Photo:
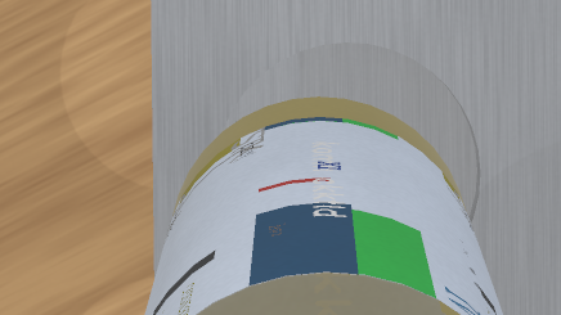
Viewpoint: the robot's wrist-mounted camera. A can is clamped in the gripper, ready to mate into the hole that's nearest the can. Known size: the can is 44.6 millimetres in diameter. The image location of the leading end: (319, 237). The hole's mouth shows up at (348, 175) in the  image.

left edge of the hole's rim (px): (215, 176)
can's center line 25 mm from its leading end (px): (321, 298)
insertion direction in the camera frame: [-0.05, 0.00, 1.00]
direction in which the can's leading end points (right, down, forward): [-0.01, -0.14, 0.99]

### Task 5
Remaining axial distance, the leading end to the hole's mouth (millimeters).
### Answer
Can't tell exactly when looking along the axis: about 12 to 40 mm. A look from the side would help.
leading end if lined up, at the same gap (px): (364, 212)
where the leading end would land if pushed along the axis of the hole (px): (309, 197)

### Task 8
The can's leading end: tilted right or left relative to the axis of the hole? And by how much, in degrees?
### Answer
right, 2°

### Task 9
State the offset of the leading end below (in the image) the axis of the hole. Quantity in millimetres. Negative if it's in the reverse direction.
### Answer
3.8

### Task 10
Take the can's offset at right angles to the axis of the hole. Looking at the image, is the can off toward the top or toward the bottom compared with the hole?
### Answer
It's off toward the bottom of the image.

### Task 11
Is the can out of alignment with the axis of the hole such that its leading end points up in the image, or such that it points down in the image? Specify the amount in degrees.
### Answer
up, 8°

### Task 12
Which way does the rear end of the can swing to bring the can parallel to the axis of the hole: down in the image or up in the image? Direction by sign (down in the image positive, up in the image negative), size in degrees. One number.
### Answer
-8
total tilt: 8°
